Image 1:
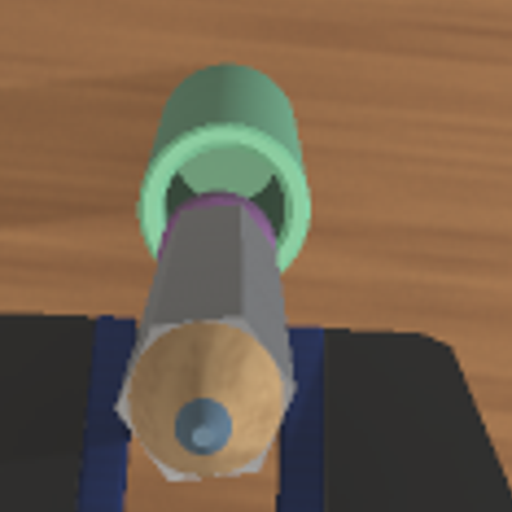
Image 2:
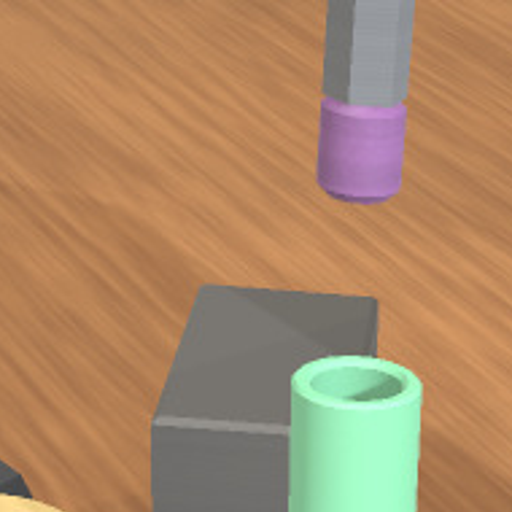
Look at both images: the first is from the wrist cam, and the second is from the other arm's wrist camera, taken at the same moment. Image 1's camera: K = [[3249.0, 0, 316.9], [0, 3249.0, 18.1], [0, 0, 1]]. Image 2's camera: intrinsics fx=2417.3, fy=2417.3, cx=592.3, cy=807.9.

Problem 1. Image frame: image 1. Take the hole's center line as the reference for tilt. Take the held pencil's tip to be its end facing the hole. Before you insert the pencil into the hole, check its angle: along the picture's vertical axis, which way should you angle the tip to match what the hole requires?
Up
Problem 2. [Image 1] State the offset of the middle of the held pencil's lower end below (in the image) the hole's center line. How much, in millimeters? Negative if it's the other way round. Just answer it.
0.4
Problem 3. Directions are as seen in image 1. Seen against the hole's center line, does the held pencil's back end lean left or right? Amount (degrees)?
0°
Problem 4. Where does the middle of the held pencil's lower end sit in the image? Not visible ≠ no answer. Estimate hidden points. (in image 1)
x=218, y=247
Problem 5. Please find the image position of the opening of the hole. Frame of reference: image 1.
x=224, y=209
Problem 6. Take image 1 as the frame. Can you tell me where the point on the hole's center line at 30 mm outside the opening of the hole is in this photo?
x=221, y=262
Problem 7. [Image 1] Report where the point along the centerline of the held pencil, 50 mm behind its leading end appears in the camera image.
x=211, y=323
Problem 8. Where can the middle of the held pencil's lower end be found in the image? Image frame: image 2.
x=357, y=193
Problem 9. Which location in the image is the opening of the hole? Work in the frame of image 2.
x=356, y=379
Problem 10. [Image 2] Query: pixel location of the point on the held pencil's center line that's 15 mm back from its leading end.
x=369, y=33
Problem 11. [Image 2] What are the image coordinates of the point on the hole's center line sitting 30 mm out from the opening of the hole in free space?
x=367, y=76
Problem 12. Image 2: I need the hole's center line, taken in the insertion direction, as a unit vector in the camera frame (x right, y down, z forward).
[-0.09, 0.84, 0.54]
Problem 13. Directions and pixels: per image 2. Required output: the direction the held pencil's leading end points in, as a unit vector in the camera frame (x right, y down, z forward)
[-0.12, 0.85, 0.52]
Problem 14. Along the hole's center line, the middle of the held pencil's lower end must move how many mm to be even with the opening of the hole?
18.8 mm
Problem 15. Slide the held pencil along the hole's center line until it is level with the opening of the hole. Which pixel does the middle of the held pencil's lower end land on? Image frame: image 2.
x=351, y=379
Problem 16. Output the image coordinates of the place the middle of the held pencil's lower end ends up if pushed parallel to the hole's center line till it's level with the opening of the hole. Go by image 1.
x=220, y=215
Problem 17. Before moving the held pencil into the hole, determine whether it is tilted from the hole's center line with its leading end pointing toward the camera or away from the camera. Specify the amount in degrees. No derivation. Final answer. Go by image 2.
Toward, 1°
